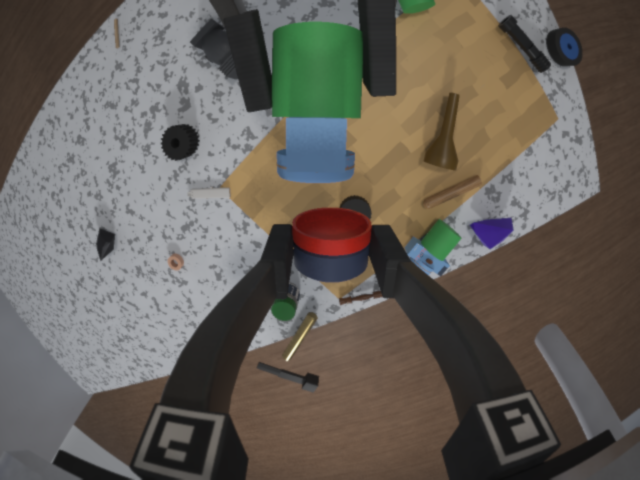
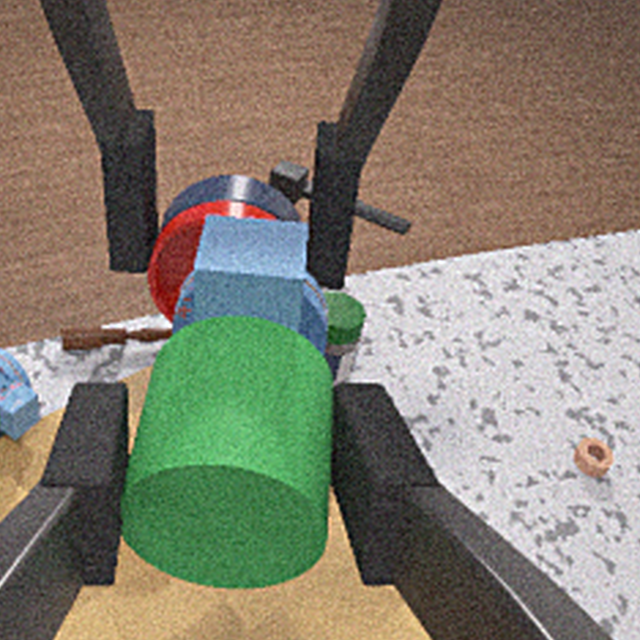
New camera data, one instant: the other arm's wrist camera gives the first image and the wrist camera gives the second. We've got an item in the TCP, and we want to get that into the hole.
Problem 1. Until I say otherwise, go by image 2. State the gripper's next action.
Tilt the item's rear end 2.8° nearer to the camera, pivoting on its tip. Move the item 7.1 mm to the left and 14.5 mm further from the camera. Then slide it straight in.
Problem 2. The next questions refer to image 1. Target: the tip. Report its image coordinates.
[315, 174]
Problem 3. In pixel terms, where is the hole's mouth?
[332, 221]
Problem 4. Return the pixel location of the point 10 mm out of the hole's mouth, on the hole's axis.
[332, 202]
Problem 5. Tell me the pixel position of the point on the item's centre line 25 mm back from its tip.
[316, 114]
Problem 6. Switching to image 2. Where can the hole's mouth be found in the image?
[225, 284]
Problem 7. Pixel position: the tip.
[253, 307]
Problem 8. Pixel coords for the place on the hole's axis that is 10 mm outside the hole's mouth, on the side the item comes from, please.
[221, 307]
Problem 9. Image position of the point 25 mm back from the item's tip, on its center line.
[241, 389]
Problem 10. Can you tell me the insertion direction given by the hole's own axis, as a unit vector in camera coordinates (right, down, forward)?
[0.13, -0.73, 0.67]
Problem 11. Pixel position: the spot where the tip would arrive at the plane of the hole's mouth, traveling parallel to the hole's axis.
[260, 240]
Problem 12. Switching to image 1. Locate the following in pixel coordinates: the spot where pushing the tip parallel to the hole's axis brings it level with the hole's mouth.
[315, 234]
